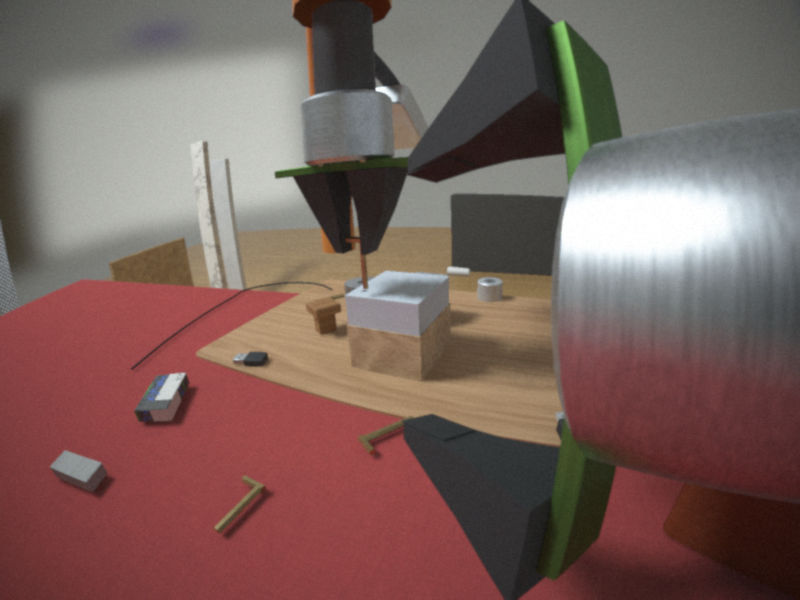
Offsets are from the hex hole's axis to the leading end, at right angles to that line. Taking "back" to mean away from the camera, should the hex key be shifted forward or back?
back
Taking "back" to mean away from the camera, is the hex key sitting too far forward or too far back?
too far forward
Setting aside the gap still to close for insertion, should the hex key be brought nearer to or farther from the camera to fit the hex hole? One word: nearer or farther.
farther
